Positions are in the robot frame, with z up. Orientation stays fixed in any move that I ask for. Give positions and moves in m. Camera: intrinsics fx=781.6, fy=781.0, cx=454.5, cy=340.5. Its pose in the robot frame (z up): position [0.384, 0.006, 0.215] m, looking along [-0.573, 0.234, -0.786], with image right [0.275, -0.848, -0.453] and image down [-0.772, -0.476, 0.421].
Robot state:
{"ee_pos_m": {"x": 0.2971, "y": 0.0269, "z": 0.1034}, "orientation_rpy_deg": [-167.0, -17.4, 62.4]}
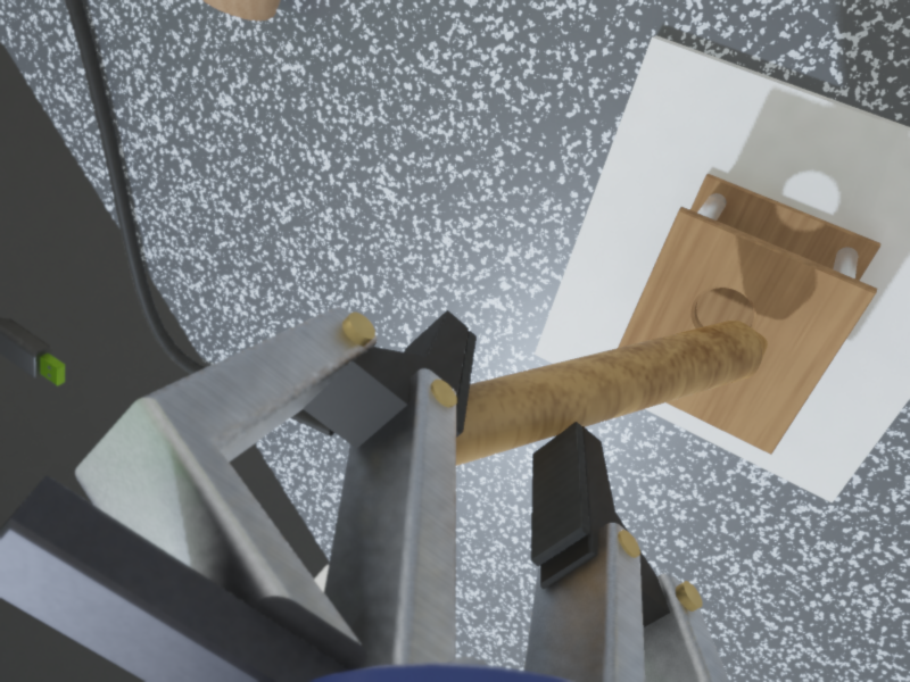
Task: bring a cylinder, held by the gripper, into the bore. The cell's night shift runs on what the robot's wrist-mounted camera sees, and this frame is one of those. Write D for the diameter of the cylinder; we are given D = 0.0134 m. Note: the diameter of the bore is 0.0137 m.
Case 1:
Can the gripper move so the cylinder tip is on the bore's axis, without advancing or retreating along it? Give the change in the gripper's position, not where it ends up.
{"x": -0.0015, "y": 0.0098, "z": 0.0000}

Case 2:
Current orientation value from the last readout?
[-167.0, -17.4, 62.4]

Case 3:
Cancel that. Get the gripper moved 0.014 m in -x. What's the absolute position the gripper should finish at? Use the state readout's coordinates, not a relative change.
{"x": 0.2831, "y": 0.0269, "z": 0.1034}
